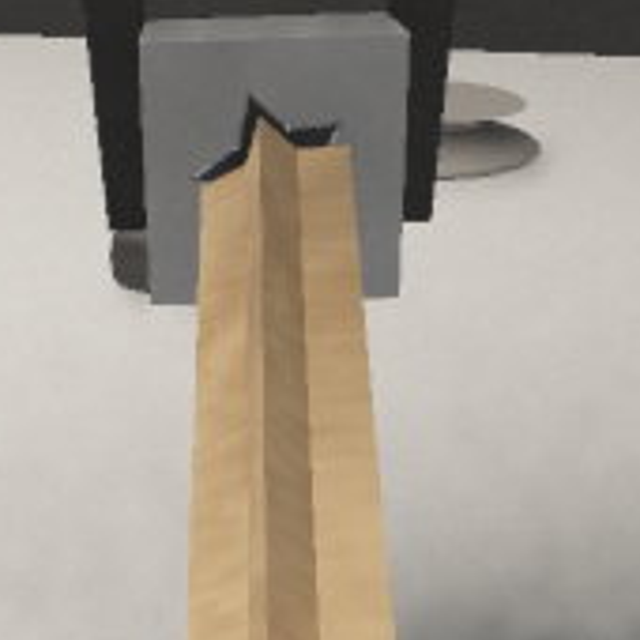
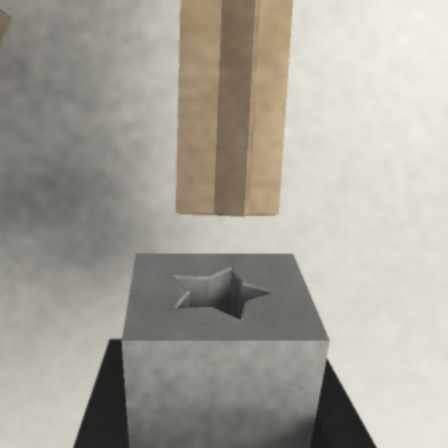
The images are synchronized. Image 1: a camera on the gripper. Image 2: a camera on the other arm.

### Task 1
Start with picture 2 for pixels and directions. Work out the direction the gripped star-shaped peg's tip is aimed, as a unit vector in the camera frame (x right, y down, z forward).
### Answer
[-0.02, 0.97, 0.23]
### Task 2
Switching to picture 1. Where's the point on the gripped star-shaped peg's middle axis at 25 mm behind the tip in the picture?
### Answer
[285, 324]
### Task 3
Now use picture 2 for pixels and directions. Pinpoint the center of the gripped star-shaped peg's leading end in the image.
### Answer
[222, 214]
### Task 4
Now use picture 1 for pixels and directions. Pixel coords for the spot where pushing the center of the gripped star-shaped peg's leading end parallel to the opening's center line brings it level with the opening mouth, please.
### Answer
[276, 163]
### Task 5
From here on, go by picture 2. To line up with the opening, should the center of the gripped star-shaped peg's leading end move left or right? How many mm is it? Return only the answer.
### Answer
right, 0.1 mm
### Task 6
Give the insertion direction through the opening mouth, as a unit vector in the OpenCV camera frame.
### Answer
[0.00, 0.84, 0.54]
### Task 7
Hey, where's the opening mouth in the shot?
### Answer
[219, 291]
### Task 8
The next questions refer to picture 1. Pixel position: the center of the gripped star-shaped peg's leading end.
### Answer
[281, 186]
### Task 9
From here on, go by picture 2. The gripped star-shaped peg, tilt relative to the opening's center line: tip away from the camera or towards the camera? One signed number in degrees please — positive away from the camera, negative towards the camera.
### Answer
-19
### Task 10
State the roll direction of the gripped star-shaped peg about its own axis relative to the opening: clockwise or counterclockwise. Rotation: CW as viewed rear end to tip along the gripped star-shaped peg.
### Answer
clockwise
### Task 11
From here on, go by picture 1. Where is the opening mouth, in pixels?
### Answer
[274, 175]
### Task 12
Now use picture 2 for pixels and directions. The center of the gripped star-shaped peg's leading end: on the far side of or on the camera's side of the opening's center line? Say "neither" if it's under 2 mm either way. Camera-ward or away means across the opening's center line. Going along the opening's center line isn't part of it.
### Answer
neither
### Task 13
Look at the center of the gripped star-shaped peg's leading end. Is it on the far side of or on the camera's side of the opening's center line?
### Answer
camera's side
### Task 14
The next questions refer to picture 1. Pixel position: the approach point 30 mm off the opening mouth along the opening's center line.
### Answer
[286, 233]
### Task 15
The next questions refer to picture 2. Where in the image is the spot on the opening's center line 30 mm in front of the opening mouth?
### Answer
[228, 99]
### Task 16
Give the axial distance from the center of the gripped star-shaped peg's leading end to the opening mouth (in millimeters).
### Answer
14.0 mm
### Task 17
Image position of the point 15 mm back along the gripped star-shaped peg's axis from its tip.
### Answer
[226, 109]
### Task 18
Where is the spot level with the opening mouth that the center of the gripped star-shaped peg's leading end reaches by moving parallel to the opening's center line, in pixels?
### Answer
[218, 295]
